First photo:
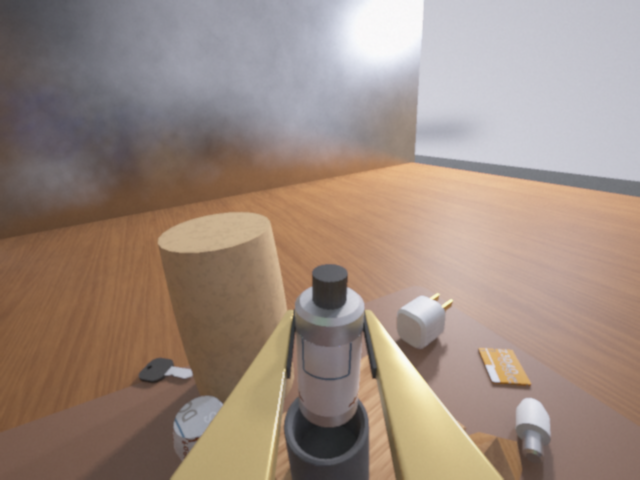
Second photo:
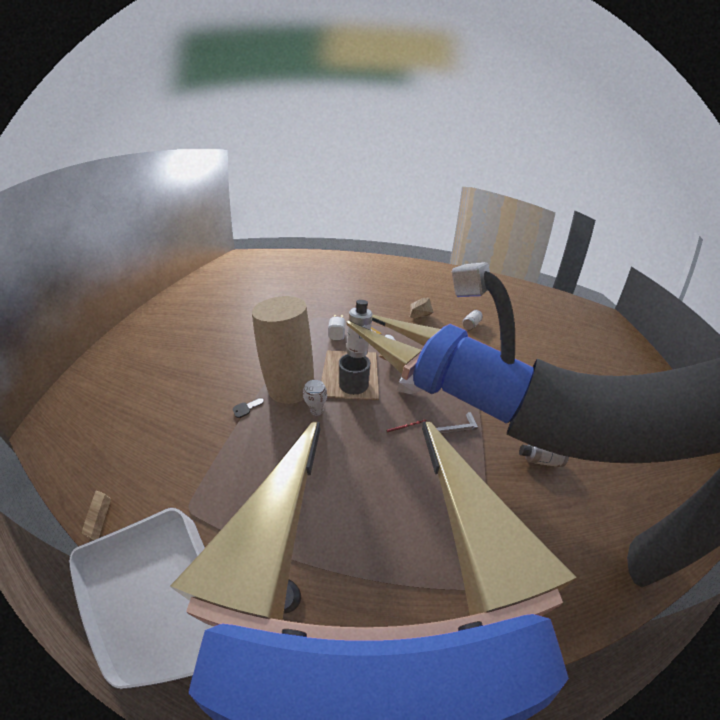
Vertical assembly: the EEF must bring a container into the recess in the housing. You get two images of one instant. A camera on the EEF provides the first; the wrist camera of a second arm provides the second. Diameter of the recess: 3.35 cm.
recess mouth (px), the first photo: x=326, y=420
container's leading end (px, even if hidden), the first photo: x=328, y=402
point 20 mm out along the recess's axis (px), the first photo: x=323, y=390
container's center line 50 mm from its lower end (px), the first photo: x=329, y=312
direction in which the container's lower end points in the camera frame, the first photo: [0.00, 0.92, 0.40]
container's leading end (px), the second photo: x=356, y=352
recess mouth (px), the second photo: x=354, y=362
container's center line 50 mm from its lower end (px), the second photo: x=360, y=316
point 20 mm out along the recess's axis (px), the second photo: x=355, y=349
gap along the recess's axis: 14.6 mm
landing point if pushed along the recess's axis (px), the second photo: x=356, y=361
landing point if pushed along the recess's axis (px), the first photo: x=329, y=423
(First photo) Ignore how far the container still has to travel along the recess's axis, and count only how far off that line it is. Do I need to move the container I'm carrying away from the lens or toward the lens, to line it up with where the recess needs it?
I need to move it away from the lens.
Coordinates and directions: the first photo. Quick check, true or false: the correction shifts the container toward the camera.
False
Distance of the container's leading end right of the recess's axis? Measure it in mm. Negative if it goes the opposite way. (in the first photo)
1.6
